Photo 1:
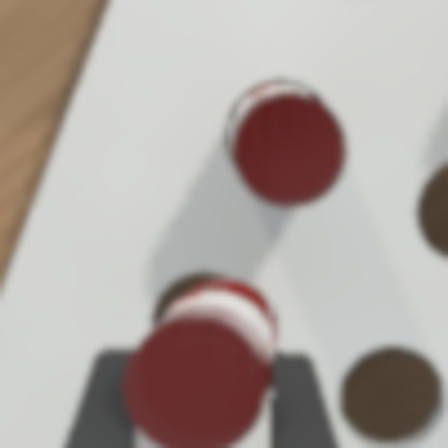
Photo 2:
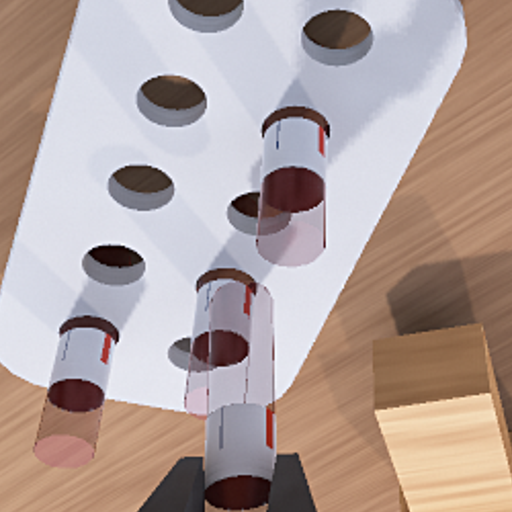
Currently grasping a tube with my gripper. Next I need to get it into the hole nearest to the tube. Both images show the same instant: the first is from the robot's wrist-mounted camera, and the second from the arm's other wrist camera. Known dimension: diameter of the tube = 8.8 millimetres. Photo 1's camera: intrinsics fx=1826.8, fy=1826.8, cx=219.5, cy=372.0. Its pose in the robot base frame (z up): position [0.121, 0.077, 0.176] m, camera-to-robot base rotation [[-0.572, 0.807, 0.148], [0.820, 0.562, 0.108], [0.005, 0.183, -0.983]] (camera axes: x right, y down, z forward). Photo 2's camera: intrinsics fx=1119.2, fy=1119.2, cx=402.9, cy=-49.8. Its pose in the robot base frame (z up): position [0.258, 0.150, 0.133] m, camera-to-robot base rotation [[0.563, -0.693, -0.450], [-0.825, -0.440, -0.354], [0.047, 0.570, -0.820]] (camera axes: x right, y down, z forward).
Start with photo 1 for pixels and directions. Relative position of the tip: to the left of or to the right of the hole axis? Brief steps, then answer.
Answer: Tip at (226, 331), hole at (204, 326)
Gap along the axis ≈ 13.7 mm
Pushed straight in, it lands at (225, 306)
Its miss has a component of 20.4 px to the right
Scale that way ≈ 11.33 px/mm
Offset = 20.4 / 11.33 = 1.8 mm
Final answer: Right
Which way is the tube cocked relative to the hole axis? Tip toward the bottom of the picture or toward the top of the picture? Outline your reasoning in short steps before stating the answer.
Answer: Tip at (226, 331)
30 mm back along its center line: (202, 373)
If it were straight, that would be at (230, 405)
The difference has a component of 31.6 px toward the top of the picture
At about 15.19 px/mm, that's 31.6 / 15.19 = 2.1 mm
Its tail end leans asin(2.1 / 30) = 4° that way, so its tip points toward the bottom of the picture
Final answer: Down
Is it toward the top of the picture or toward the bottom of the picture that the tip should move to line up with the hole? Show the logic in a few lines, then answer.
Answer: Tip at (226, 331), hole at (204, 326)
Gap along the axis ≈ 13.7 mm
Pushed straight in, it lands at (225, 306)
Its miss has a component of 19.7 px toward the top of the picture
Scale that way ≈ 11.2 px/mm
Offset = 19.7 / 11.2 = 1.8 mm
Final answer: Down
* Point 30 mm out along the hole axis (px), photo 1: (203, 391)
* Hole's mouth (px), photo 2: (259, 214)
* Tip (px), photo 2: (241, 297)
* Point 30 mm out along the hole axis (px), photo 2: (245, 392)
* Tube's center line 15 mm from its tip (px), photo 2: (241, 396)
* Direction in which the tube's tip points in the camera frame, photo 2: [-0.11, -0.62, 0.78]
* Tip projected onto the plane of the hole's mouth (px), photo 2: (248, 222)
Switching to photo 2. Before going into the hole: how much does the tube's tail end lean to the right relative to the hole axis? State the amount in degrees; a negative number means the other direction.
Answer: 4
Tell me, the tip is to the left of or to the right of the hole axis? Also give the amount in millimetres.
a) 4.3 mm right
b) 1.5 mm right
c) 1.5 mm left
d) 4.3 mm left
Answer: c
